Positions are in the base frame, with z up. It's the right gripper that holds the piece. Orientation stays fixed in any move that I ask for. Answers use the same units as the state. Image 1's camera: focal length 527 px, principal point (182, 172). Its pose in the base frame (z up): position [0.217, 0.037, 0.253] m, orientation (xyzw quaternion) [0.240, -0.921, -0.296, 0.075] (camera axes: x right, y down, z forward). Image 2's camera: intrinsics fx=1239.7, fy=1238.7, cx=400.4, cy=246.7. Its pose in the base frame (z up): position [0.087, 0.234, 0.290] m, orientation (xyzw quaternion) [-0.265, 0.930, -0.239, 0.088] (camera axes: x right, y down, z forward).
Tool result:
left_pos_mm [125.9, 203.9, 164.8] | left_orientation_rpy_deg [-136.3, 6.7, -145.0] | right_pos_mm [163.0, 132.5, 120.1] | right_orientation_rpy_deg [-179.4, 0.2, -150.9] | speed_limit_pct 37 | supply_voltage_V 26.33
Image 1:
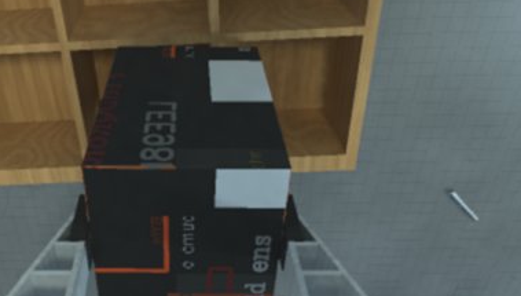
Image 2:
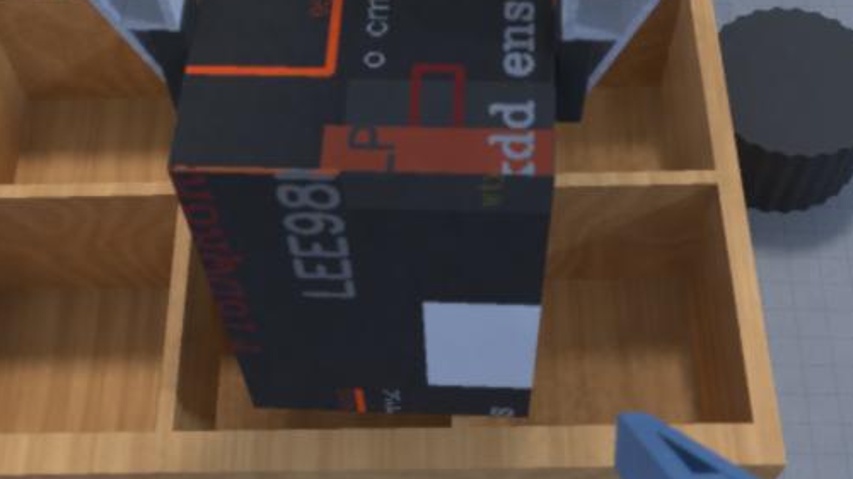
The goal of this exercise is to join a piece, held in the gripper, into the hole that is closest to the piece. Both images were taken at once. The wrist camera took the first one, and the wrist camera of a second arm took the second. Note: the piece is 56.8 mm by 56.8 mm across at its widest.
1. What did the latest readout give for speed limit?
37%
